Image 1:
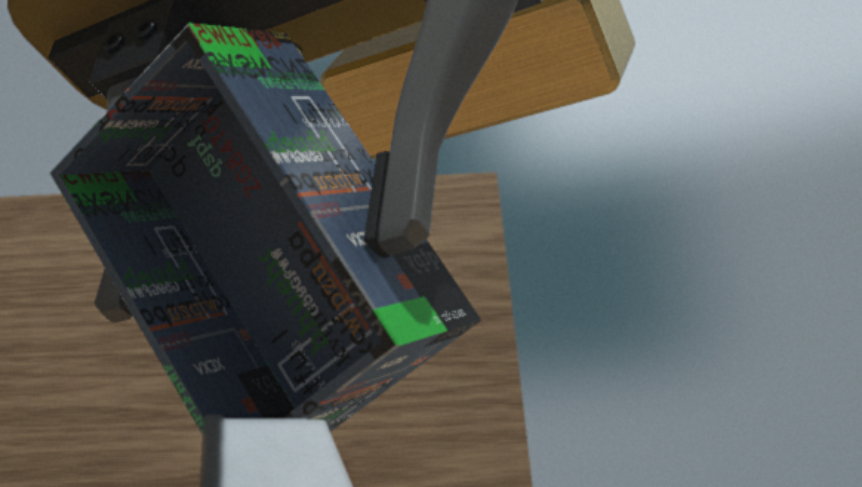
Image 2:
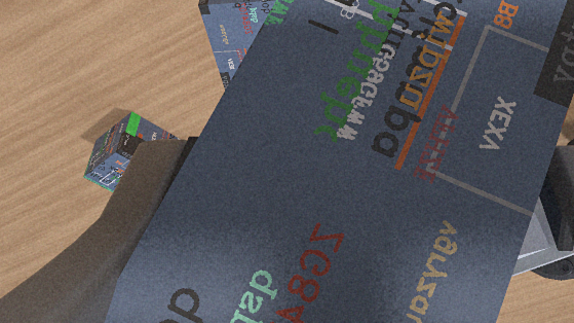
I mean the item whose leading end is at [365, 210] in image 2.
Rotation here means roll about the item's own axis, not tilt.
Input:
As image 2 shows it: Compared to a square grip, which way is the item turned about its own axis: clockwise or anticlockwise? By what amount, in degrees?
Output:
clockwise, 22.7 degrees

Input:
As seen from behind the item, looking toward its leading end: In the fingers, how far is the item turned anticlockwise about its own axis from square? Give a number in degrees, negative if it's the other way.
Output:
-22.7
